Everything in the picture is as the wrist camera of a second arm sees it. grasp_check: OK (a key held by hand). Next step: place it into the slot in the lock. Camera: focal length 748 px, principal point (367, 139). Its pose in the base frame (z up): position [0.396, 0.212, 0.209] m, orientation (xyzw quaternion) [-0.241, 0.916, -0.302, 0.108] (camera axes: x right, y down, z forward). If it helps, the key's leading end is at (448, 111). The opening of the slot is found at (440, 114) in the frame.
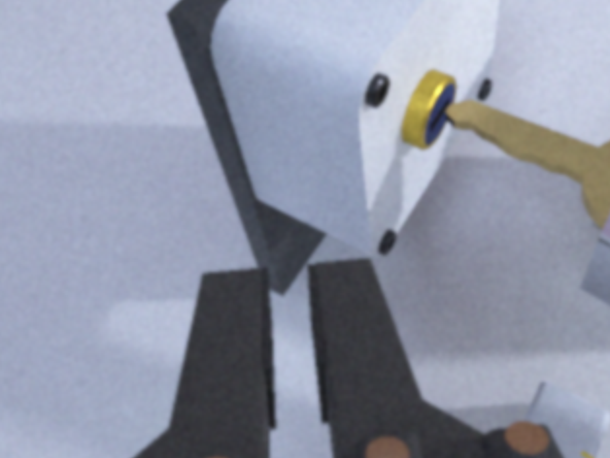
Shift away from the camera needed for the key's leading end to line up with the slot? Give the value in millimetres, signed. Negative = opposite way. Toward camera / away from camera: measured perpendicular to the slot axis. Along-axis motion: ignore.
1.8
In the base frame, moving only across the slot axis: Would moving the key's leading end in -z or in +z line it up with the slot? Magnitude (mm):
2.1 mm -z
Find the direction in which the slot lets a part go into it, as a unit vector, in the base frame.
[1.00, 0.00, 0.00]
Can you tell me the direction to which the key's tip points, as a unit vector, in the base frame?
[0.99, -0.05, -0.09]
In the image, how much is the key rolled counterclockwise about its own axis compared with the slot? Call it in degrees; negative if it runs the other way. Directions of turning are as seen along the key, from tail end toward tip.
-0.5
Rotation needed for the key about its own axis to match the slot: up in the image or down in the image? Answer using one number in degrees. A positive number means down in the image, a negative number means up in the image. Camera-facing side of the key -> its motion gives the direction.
0.5
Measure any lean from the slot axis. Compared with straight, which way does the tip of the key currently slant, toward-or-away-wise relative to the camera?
Away from the camera
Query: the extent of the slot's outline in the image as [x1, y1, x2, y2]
[430, 95, 449, 133]
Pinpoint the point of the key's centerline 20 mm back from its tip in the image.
(535, 145)
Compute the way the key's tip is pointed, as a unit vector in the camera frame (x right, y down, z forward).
[-0.83, -0.35, 0.44]
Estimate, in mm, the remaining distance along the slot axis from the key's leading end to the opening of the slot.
2.1 mm
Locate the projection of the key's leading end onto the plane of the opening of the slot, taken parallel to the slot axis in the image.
(440, 108)
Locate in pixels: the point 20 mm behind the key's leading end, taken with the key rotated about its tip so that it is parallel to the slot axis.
(536, 147)
